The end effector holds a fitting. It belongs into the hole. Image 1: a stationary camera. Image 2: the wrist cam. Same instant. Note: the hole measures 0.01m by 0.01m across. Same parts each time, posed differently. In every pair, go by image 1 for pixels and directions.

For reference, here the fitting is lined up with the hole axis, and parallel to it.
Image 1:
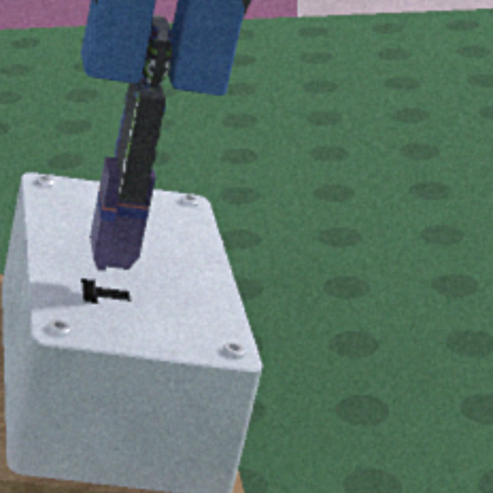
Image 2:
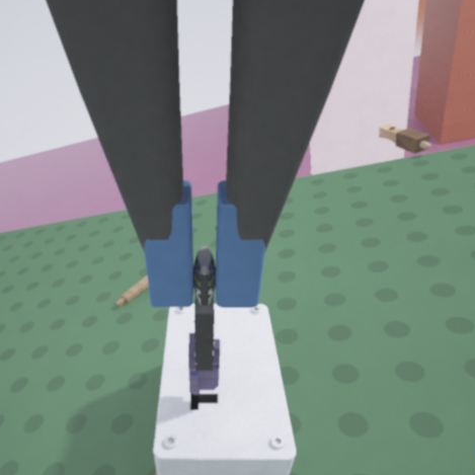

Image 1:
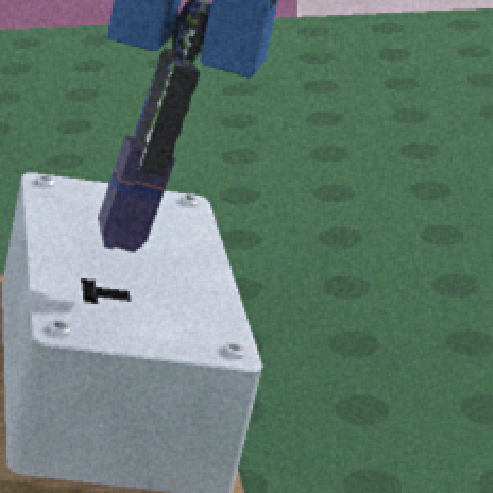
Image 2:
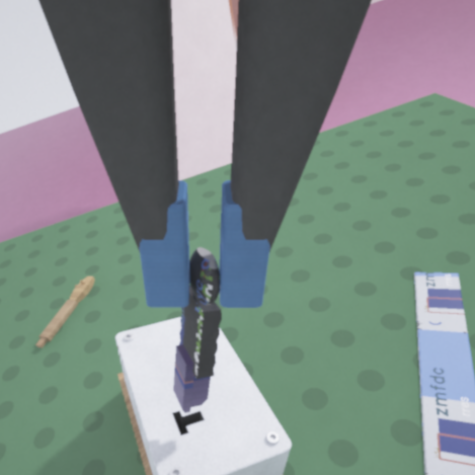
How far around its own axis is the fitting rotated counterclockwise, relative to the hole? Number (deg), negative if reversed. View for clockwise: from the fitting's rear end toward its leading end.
-0.8
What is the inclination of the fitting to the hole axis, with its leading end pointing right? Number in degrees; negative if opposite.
-7.1
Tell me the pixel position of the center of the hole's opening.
(106, 293)
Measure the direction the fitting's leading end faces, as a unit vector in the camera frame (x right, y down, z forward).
[-0.30, 0.94, 0.16]
